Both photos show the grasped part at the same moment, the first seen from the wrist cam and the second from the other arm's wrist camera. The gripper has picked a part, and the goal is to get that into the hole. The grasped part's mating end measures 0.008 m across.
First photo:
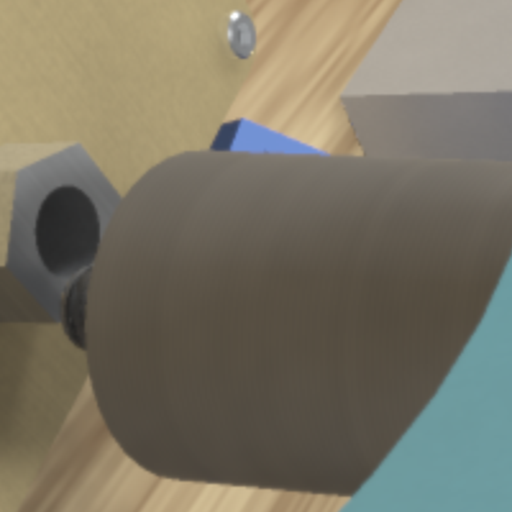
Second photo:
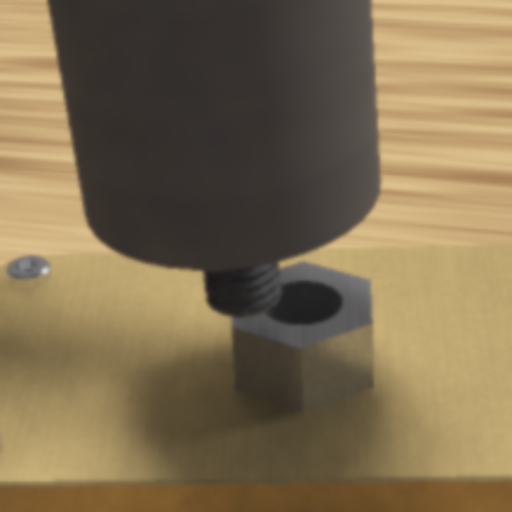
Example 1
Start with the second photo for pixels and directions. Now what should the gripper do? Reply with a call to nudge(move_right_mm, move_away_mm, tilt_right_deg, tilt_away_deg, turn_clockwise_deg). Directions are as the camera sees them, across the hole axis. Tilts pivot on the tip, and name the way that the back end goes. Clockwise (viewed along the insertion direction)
nudge(6.1, 3.3, 2, 0, 0)
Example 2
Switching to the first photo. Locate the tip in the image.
(88, 307)
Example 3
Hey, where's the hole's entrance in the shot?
(68, 232)
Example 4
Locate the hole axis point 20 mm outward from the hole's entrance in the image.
(252, 233)
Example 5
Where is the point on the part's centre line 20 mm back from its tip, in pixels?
(272, 319)
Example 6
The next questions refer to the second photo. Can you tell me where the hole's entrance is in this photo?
(302, 302)
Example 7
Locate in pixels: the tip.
(243, 298)
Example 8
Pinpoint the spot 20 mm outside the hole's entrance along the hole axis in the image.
(296, 131)
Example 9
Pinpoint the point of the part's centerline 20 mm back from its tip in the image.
(223, 120)
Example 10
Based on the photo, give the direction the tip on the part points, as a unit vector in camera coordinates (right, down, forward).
[0.09, 0.78, 0.62]
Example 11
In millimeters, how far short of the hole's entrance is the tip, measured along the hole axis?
3.1 mm
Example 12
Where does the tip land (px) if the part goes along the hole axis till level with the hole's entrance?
(245, 322)
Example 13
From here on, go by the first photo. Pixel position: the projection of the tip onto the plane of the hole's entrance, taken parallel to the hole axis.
(61, 306)
